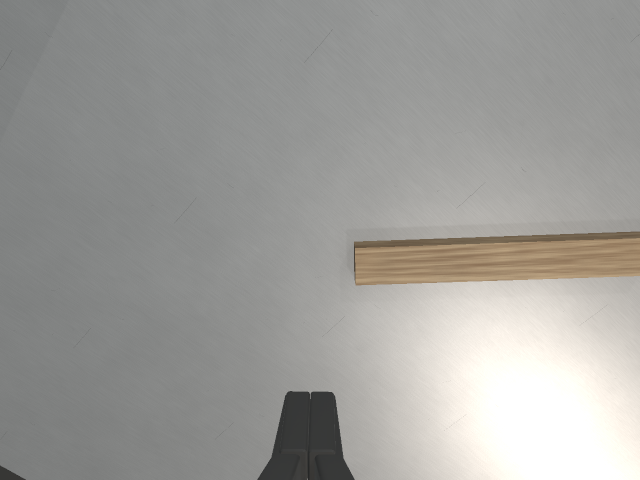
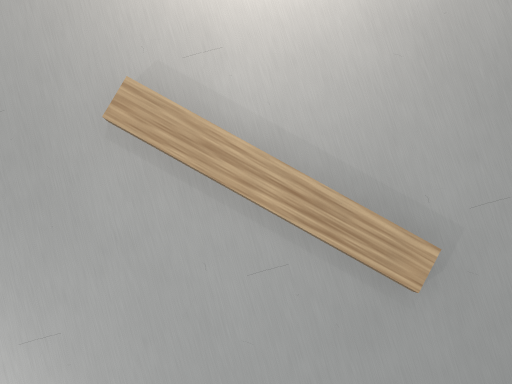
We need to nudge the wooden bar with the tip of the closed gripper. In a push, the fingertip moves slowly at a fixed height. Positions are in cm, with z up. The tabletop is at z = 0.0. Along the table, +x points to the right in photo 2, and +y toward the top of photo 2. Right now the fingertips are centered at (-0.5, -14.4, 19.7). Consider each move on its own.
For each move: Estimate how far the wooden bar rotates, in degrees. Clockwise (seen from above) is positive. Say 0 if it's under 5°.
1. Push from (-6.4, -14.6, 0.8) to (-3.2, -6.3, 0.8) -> -23
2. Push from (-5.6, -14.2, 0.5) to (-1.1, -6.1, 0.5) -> -26
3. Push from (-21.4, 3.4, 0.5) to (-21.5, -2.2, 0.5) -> -16
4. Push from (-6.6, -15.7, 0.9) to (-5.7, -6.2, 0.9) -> -21
